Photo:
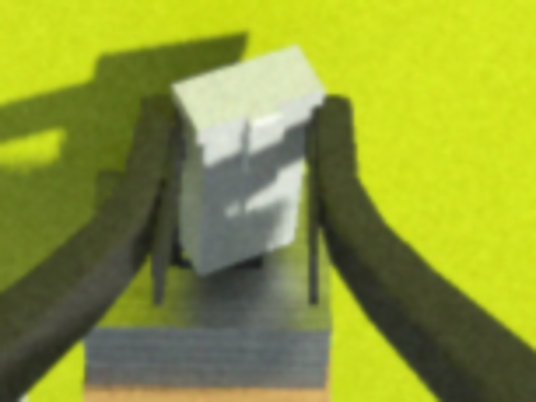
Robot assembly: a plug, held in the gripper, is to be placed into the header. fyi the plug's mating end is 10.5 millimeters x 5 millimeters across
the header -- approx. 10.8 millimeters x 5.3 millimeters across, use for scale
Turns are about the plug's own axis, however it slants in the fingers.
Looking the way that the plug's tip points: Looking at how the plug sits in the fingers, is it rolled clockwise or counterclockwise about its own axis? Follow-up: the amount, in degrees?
Counterclockwise, 26°

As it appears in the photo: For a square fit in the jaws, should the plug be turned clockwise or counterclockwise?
Clockwise

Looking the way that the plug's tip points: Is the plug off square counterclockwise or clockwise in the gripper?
Counterclockwise

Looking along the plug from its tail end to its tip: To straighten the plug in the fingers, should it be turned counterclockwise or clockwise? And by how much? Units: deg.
Clockwise, 26°
